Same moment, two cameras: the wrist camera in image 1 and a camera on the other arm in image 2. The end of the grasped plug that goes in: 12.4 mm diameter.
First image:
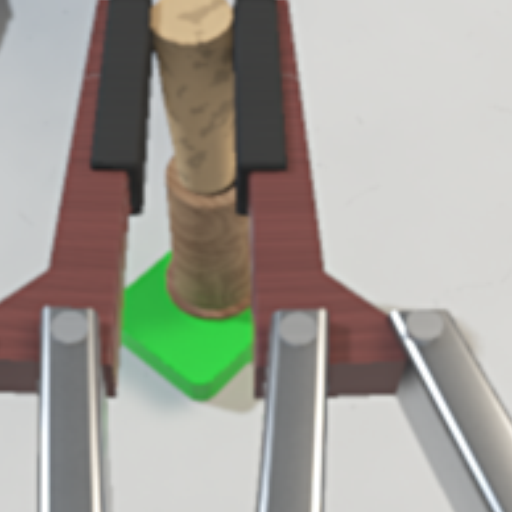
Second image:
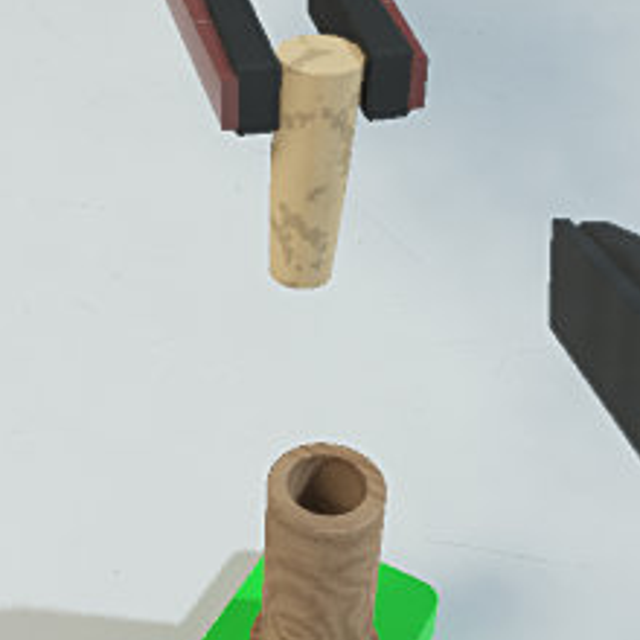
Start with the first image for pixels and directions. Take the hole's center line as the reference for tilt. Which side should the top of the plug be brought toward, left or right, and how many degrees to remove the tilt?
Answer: Right, 2°
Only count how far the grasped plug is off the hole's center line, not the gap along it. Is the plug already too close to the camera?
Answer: Yes
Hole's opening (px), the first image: (209, 172)
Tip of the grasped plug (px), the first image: (206, 171)
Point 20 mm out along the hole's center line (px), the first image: (207, 111)
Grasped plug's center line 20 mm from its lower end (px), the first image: (199, 99)
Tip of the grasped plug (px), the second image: (300, 270)
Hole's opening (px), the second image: (326, 484)
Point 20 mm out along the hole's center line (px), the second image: (333, 393)
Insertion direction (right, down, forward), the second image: [0.01, 0.83, 0.55]
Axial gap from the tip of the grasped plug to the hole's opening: 27.2 mm
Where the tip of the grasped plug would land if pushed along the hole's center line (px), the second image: (293, 392)
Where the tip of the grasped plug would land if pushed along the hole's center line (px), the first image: (210, 255)
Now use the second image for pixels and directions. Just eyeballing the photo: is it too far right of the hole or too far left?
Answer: It's too far left.
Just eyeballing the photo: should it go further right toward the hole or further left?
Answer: It should go further right.
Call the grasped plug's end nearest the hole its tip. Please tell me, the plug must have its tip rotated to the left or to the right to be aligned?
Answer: To the right.
